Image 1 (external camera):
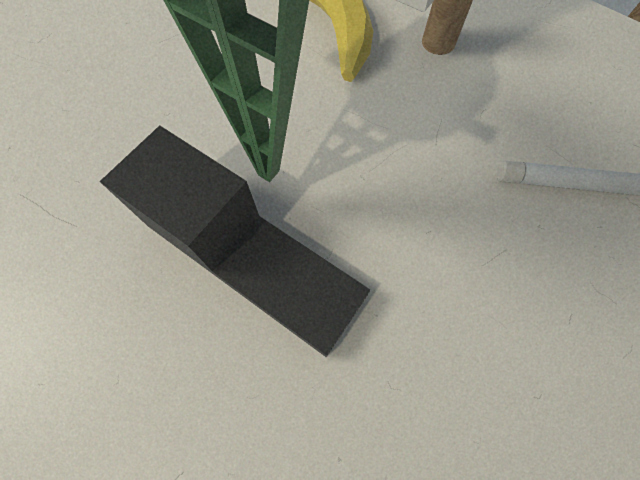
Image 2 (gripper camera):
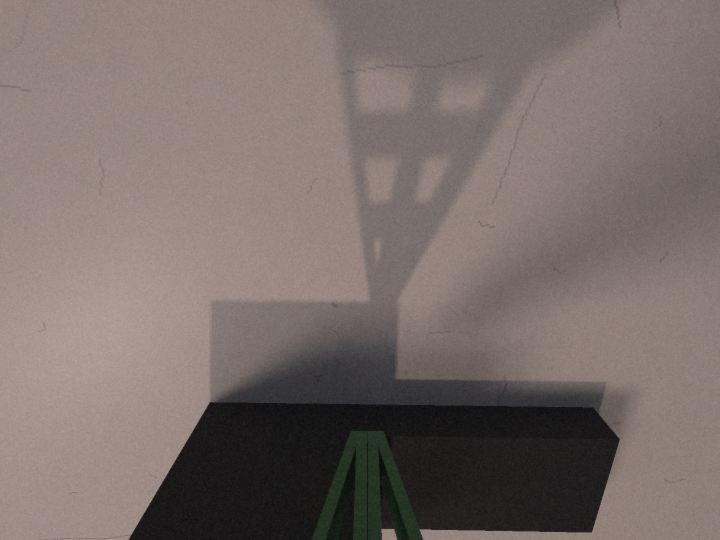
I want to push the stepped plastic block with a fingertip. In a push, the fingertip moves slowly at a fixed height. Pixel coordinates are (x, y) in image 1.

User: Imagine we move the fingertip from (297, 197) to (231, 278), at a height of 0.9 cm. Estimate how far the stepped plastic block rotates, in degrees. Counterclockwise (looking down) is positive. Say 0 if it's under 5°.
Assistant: -36
